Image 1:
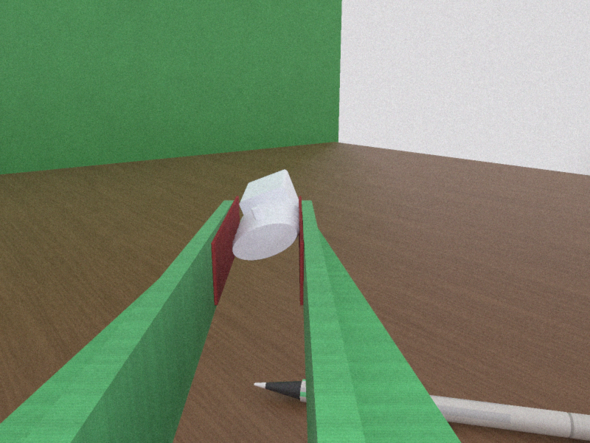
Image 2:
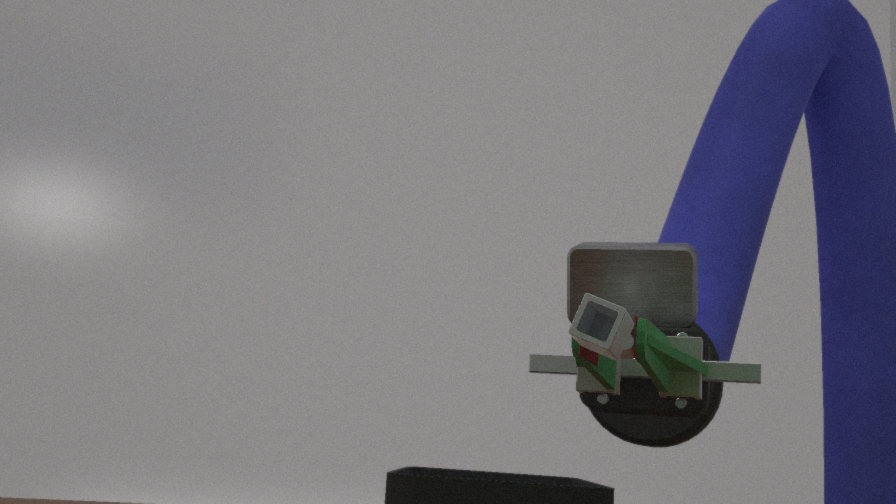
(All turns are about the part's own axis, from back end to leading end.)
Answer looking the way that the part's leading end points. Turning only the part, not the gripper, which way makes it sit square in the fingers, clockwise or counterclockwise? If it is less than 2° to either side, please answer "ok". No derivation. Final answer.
Clockwise
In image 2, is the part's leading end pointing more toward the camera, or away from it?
Toward
